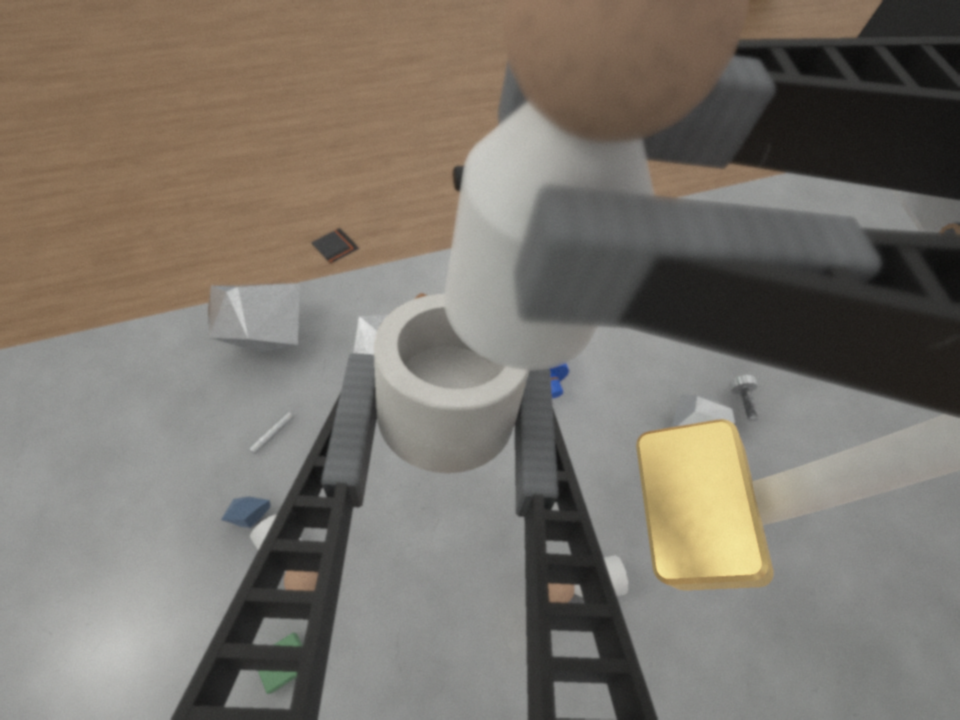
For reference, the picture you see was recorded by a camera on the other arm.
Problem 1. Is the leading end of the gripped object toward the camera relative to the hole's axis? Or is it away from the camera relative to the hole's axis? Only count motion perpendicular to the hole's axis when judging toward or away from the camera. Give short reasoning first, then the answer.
Leading end at (520, 307), hole at (454, 345)
Gap along the axis ≈ 27.4 mm
Pushed straight in, it lands at (495, 413)
Its miss has a component of 61.0 px toward the camera
Scale that way ≈ 3.83 px/mm
Offset = 61.0 / 3.83 = 15.9 mm
Answer: toward
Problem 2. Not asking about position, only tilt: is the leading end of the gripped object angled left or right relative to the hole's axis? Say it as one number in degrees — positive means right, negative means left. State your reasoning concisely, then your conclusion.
Leading end at (520, 307)
30 mm back along its center line: (581, 129)
If it were straight, that would be at (565, 106)
The difference has a component of 16.6 px right
At about 9.23 px/mm, that's 16.6 / 9.23 = 1.8 mm
Its tail end leans asin(1.8 / 30) = 3° that way, so its leading end points left
Answer: -3
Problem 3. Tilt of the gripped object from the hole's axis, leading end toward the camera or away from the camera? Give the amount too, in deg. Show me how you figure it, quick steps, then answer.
Leading end at (520, 307)
30 mm back along its center line: (581, 129)
If it were straight, that would be at (565, 106)
The difference has a component of 16.3 px toward the camera
At about 3.95 px/mm, that's 16.3 / 3.95 = 4.1 mm
Its tail end leans asin(4.1 / 30) = 8° that way, so its leading end points away from the camera
Answer: 8 degrees away
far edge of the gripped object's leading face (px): (526, 255)
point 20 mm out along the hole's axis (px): (462, 269)
